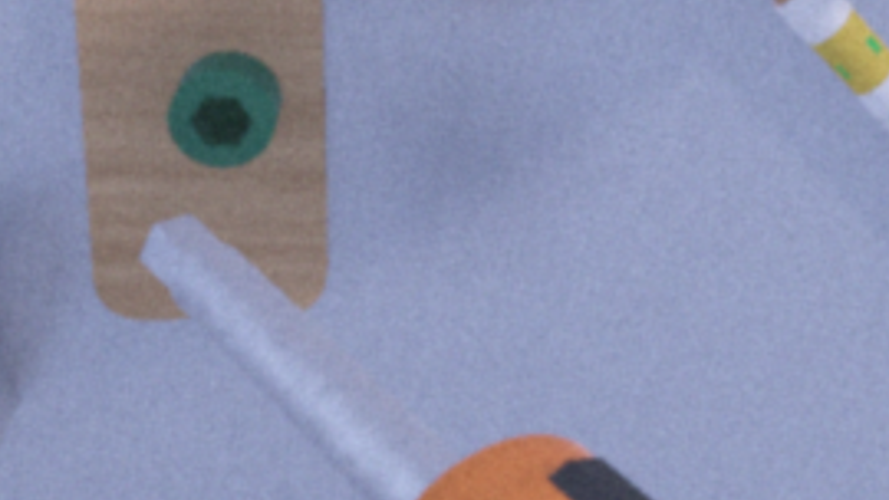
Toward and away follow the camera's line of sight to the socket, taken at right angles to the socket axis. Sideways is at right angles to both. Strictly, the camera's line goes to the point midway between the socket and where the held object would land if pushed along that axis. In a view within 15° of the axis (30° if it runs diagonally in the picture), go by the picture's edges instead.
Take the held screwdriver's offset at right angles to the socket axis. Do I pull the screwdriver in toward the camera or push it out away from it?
Push it out away from the camera, 1 mm.

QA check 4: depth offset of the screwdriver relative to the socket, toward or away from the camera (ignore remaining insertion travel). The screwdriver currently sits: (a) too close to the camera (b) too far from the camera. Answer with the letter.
a

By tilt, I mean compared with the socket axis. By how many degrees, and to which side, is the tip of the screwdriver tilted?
27.9° to the left

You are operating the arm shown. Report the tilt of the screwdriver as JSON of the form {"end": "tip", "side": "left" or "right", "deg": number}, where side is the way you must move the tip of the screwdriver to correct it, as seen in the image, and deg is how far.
{"end": "tip", "side": "right", "deg": 27.9}
